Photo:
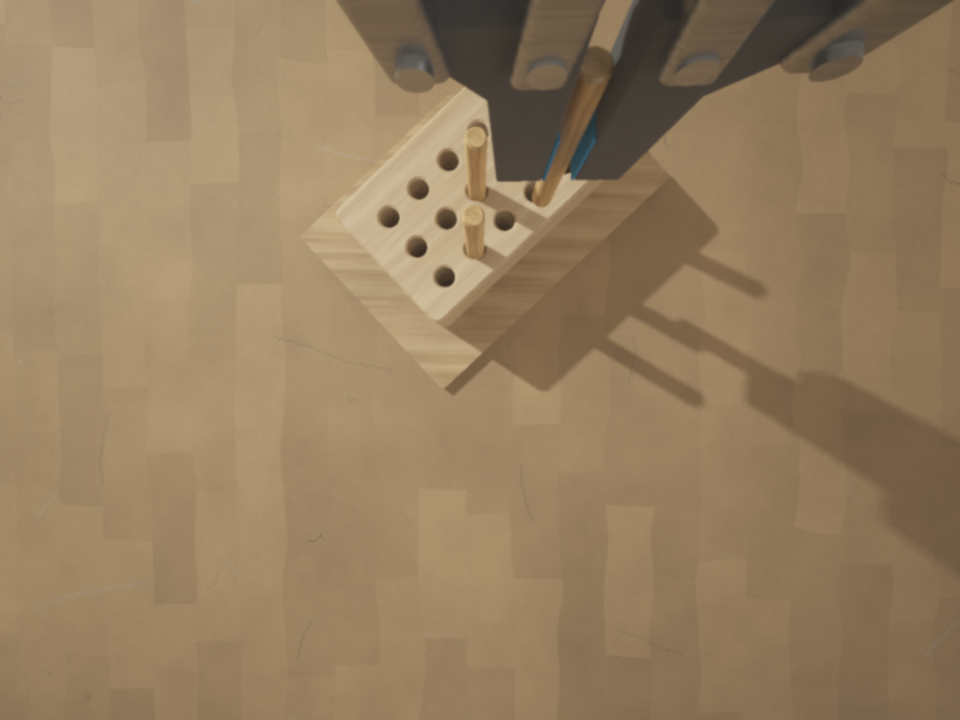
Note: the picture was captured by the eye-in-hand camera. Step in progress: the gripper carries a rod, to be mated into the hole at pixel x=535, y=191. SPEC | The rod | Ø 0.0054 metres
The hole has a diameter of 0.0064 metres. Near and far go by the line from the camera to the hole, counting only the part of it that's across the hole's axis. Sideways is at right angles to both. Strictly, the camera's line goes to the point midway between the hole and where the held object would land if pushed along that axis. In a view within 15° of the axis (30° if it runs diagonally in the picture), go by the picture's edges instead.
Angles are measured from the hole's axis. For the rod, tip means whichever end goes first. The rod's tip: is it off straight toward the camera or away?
Away, by 2°.

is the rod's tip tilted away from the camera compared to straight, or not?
yes

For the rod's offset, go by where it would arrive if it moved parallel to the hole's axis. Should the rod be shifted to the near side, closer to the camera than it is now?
No

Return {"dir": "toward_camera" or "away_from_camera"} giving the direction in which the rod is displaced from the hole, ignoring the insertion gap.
{"dir": "toward_camera"}

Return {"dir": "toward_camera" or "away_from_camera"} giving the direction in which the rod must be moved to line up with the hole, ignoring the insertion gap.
{"dir": "away_from_camera"}
